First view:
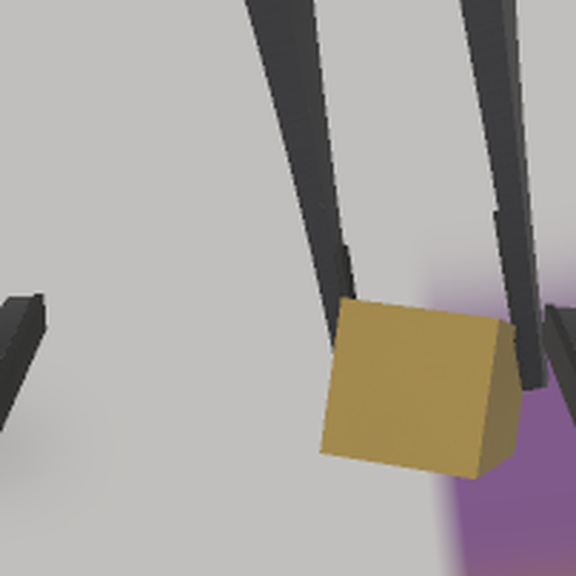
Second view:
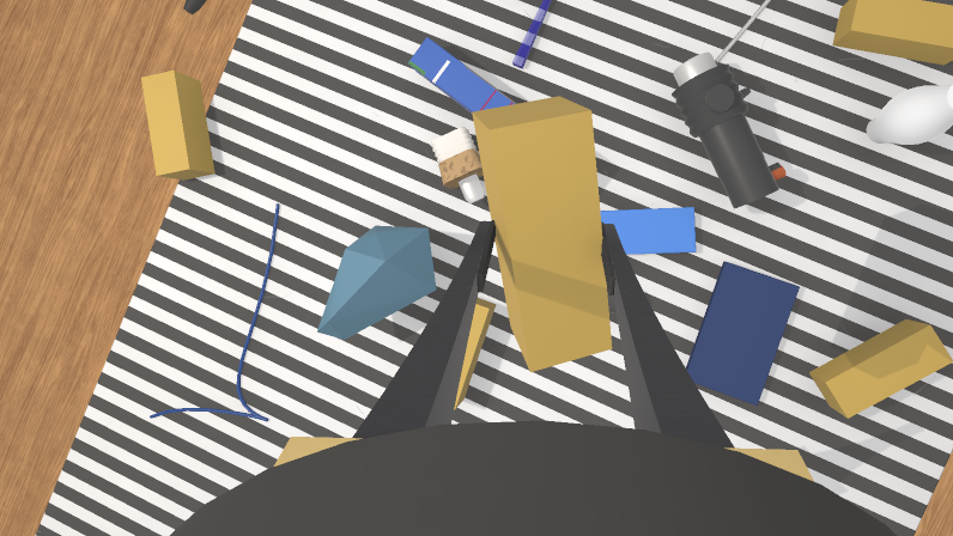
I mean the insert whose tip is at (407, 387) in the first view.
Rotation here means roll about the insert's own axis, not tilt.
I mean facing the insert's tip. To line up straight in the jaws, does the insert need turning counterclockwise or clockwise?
counterclockwise
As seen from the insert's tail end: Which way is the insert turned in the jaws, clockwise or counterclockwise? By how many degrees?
17° counterclockwise
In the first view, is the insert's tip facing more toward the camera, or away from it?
toward
